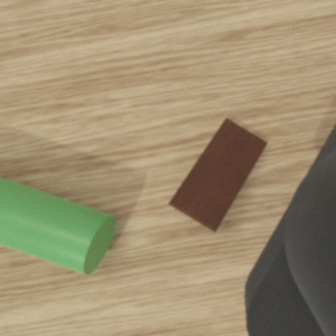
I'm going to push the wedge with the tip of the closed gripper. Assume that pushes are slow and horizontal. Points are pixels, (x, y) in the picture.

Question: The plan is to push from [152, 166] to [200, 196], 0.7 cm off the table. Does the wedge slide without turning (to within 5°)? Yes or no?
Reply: No

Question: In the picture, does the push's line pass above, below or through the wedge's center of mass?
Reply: Below it

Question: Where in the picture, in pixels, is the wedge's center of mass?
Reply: [214, 183]
